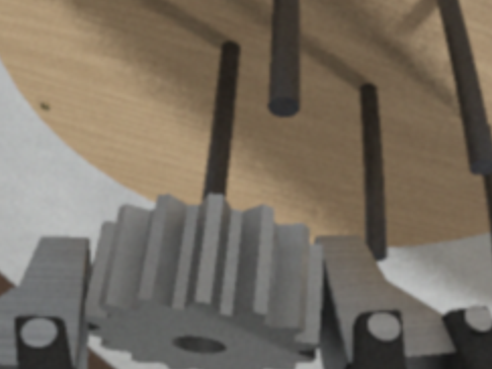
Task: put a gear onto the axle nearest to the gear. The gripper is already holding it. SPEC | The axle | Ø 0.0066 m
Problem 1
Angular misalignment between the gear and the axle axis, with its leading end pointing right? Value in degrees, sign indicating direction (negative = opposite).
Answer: 0
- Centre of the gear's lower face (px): [211, 252]

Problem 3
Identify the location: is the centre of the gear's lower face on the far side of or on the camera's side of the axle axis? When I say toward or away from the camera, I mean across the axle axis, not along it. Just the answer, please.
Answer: Camera's side

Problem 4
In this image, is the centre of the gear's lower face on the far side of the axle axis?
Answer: No

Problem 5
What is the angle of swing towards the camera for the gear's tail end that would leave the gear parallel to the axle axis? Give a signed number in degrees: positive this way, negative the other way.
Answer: 0
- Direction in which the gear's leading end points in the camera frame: [0.17, -0.81, 0.56]
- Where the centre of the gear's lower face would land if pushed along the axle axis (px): [231, 75]
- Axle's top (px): [283, 107]
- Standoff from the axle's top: 37.3 mm
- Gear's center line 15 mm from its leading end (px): [199, 342]
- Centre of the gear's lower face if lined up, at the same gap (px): [274, 279]
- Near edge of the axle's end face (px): [285, 96]
